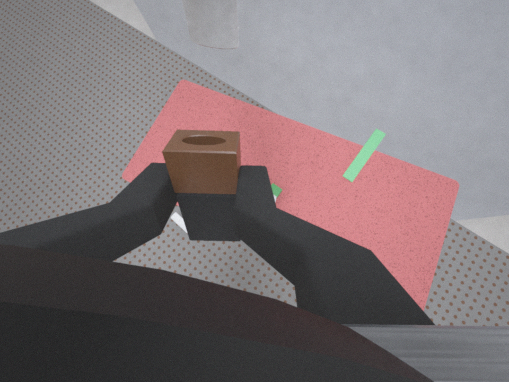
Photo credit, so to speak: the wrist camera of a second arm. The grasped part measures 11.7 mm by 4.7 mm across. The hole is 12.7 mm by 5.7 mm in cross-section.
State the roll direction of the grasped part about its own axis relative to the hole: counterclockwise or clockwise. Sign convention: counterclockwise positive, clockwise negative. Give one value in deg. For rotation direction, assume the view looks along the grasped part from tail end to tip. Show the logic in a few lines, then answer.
Across its tip, its midline runs from (191, 39) to (238, 47)
Matched to the hole, that would run from (189, 41) to (239, 44)
So it's rolled about 13° clockwise
Final answer: -13
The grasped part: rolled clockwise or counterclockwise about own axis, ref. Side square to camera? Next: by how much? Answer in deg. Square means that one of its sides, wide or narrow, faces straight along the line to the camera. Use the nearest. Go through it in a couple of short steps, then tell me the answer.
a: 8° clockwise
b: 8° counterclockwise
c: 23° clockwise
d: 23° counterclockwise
Across its tip, its midline runs from (191, 39) to (238, 47)
Square to the camera, that would run from (189, 44) to (238, 42)
So it's rolled about 23° clockwise
Final answer: c
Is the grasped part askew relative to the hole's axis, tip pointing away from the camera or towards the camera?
Away
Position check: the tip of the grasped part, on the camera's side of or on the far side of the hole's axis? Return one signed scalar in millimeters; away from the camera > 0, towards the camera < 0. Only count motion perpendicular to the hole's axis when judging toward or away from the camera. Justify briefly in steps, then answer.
Tip at (214, 43), hole at (203, 139)
Gap along the axis ≈ 23.0 mm
Pushed straight in, it lands at (222, 135)
Its miss has a component of 3.4 px away from the camera
Scale that way ≈ 1.57 px/mm
Offset = 3.4 / 1.57 = 2.2 mm
Final answer: 2.2
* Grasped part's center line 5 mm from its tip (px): (211, 16)
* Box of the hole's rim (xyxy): [182, 135, 225, 144]
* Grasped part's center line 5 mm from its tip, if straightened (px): (212, 15)
